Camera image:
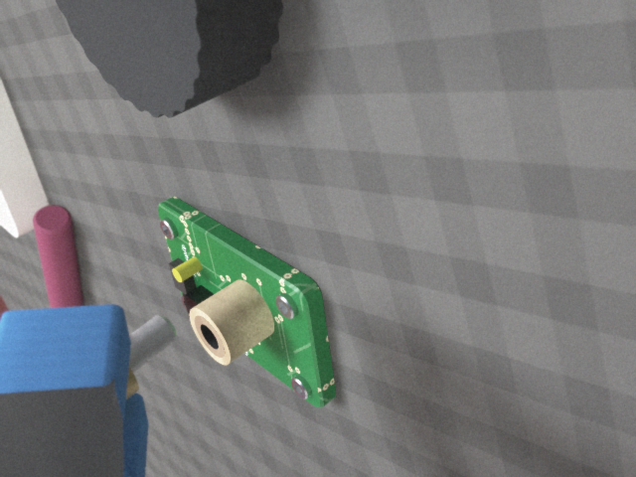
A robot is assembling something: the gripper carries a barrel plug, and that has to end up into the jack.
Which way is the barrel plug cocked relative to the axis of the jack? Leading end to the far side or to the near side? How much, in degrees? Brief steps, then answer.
If it were straight, the barrel plug would be seen about 73° from end-on
It's seen about 72° from end-on
Its tail end leans 73 - 72 = 1° to the near side, so its leading end points to the far side
Final answer: 1 deg to the far side
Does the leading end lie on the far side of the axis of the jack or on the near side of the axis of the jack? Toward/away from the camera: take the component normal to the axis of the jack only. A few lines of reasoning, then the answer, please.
Leading end at [169, 325], jack at [209, 336]
Gap along the axis ≈ 13.9 mm
Pushed straight in, it lands at [232, 286]
Its miss has a component of 46.2 px to the near side
Scale that way ≈ 1.84 px/mm
Offset = 46.2 / 1.84 = 25.1 mm
Final answer: Near side
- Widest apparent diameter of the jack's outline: 29 px
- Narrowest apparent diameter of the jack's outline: 10 px
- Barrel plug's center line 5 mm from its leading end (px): [146, 342]
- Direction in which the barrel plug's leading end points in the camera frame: [0.68, -0.53, 0.51]
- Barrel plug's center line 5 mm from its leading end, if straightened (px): [144, 340]
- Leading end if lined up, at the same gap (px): [154, 373]
